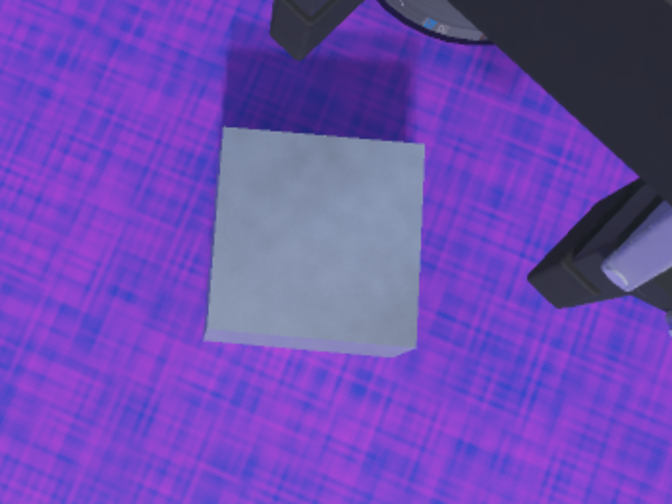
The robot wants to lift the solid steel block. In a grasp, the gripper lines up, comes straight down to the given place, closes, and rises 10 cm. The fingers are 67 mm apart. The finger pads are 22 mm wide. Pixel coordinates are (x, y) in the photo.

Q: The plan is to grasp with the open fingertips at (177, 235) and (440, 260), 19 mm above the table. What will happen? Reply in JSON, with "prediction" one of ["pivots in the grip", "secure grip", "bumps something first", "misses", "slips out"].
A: {"prediction": "secure grip"}
